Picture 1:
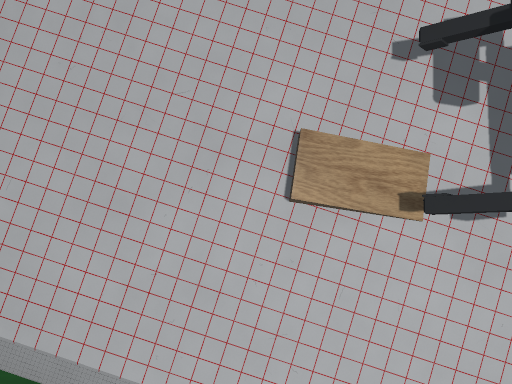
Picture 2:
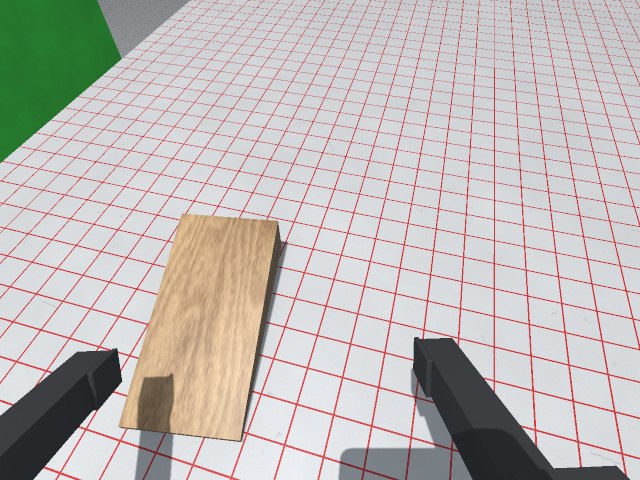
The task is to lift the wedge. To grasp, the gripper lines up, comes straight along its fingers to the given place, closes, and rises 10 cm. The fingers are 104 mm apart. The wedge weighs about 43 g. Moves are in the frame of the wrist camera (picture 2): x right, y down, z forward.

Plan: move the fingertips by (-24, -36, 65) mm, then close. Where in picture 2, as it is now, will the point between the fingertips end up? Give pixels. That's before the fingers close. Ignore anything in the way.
(238, 252)

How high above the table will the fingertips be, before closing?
16 mm

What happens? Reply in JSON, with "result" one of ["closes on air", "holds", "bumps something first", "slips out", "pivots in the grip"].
{"result": "holds"}
